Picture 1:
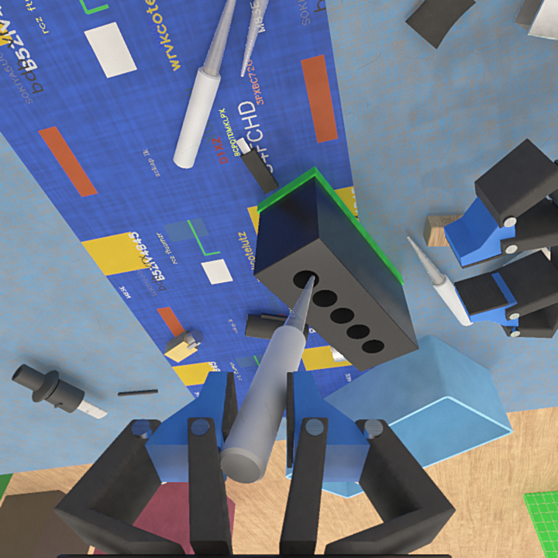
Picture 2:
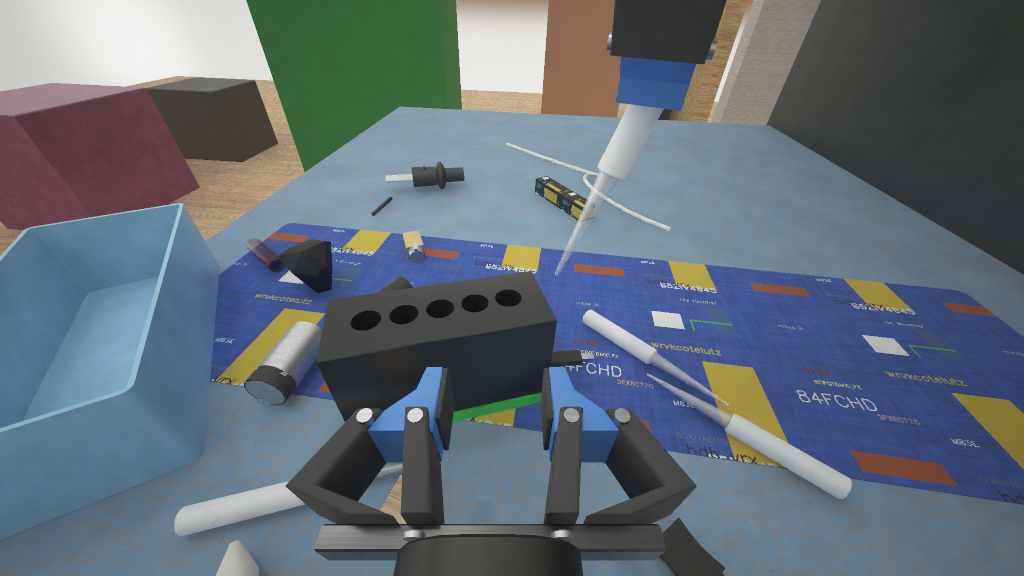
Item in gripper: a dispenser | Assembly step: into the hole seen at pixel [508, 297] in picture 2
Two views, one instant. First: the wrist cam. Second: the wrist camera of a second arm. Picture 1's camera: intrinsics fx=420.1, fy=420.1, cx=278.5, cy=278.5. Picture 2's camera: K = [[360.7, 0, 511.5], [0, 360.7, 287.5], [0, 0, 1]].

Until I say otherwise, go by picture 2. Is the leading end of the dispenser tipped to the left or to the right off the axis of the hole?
Left
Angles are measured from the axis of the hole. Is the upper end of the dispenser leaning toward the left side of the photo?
No
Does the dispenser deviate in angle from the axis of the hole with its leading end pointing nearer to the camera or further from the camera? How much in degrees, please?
Nearer, 7 deg
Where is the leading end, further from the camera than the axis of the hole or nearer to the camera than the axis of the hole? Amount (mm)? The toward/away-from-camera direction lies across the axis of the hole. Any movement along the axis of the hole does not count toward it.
Nearer, 9.5 mm
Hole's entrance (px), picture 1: (306, 279)
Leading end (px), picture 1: (312, 277)
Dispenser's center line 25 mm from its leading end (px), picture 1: (303, 302)
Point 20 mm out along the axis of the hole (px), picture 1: (306, 305)
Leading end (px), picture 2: (556, 274)
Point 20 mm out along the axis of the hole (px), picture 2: (509, 269)
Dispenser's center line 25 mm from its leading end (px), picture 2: (579, 231)
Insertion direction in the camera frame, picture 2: [-0.03, 0.78, 0.63]
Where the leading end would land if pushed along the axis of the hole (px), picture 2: (551, 312)
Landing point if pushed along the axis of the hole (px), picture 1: (311, 244)
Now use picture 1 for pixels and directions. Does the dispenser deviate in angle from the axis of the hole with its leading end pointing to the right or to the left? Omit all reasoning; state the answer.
Right
